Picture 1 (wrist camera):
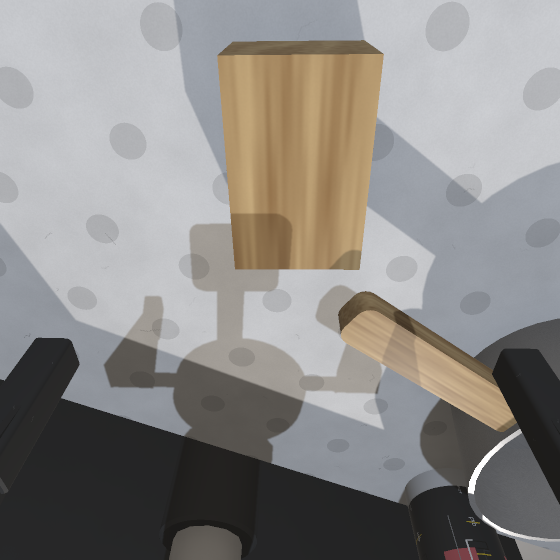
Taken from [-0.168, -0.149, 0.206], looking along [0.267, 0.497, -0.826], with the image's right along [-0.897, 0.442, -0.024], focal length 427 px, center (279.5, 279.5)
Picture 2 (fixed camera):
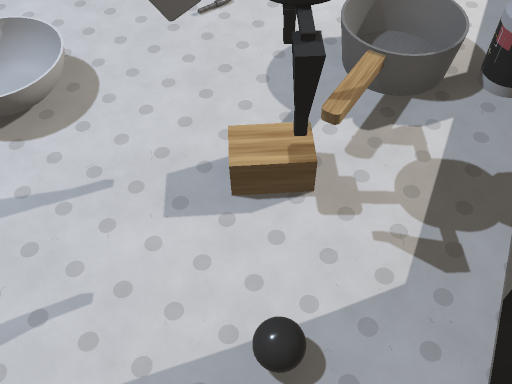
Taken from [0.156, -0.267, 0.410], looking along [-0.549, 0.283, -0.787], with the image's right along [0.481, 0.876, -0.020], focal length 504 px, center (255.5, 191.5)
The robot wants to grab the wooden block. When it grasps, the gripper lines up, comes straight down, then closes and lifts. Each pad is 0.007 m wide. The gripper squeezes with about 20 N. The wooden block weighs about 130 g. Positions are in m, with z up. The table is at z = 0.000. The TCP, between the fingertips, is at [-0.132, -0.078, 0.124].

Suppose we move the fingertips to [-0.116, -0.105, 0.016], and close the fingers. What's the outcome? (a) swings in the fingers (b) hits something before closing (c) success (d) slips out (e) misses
b

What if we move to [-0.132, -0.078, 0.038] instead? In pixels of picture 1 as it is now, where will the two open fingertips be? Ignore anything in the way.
[160, 211] and [416, 215]
